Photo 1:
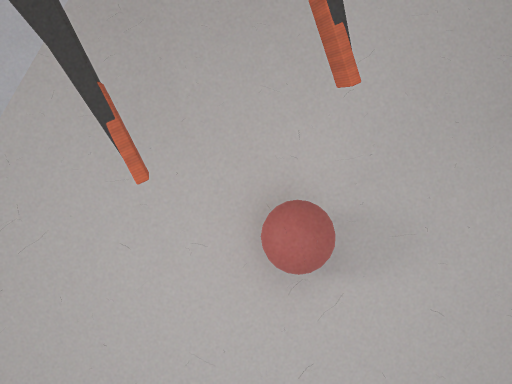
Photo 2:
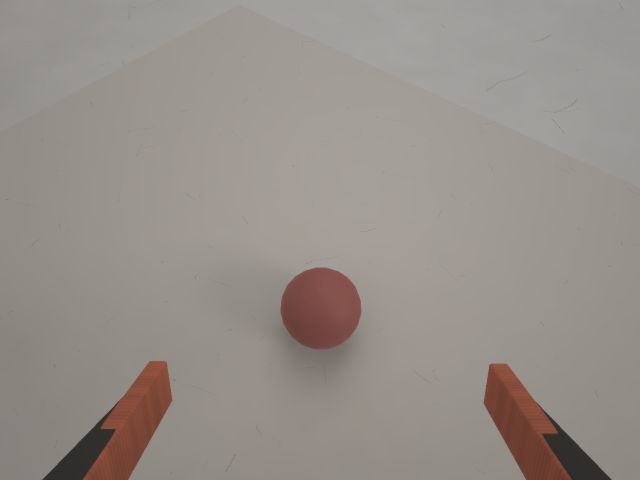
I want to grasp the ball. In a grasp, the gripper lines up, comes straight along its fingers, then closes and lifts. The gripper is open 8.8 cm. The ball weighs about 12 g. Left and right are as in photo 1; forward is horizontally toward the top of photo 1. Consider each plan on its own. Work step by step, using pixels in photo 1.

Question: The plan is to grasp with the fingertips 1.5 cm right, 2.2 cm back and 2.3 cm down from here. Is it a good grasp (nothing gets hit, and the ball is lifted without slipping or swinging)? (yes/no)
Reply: Open fingertips: (194, 247) and (372, 159)
Their height above the table: 3.3 cm
Way in: clear.
Between the pads: nothing. They close 0.3 cm short of it.
Answer: no

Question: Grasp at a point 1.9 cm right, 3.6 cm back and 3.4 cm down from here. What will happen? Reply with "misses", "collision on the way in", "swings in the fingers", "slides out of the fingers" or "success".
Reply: Open fingertips: (206, 286) and (379, 197)
Their height above the table: 2.2 cm
Way in: clear.
The fingers overlap it by 1.5 cm from their tips.
Width at the pads: 3.3 cm
Once gripped, the pads press on it head-on.
Weight: about 12 g
Center of mass: (297, 236)
The pads can hold that.
Answer: success

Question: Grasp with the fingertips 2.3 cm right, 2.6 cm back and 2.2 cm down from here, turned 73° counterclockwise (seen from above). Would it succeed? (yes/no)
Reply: Open fingertips: (286, 124) and (335, 315)
Their height above the table: 3.4 cm
Way in: clear.
The fingers overlap it by 0.5 cm from their tips.
They meet a corner or a slope.
That's too steep for friction to hold.
Answer: no

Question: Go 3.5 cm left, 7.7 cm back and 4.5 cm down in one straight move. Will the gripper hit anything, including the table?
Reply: Path of the gripper's tip: (251, 130) to (175, 339)
Height above the table: 5.6 cm to 1.1 cm
After 5.4 cm, a finger hits the ball at (294, 201).
Answer: Yes

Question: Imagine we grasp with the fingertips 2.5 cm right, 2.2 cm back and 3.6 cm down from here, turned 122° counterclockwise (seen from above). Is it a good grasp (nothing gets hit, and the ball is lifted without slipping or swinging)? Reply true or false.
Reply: Open fingertips: (227, 170) and (397, 259)
Their height above the table: 2.0 cm
Way in: clear.
The fingers overlap it by 2.3 cm from their tips.
Width at the pads: 3.2 cm
Once gripped, the pads press on it about 15° from head-on.
Weight: about 12 g
Center of mass: (297, 236)
The pads can hold that.
Answer: true

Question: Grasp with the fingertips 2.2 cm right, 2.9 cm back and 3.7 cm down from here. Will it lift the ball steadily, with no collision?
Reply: Open fingertips: (216, 271) and (383, 185)
Their height above the table: 1.9 cm
Way in: clear.
The fingers overlap it by 1.4 cm from their tips.
Width at the pads: 3.2 cm
Once gripped, the pads press on it about 20° from head-on.
Weight: about 12 g
Center of mass: (297, 236)
The pads can hold that.
Answer: Yes
